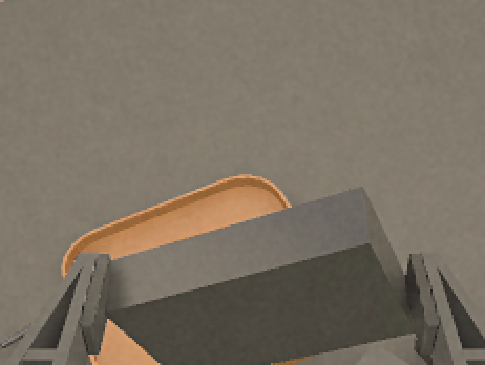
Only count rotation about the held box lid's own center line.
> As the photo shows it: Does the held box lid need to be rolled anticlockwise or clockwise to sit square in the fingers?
clockwise
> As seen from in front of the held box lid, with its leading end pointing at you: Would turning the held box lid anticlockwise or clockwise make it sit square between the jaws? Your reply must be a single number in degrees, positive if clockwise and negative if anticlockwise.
-24
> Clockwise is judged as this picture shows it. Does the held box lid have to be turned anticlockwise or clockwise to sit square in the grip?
clockwise
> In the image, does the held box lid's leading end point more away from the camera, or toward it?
away
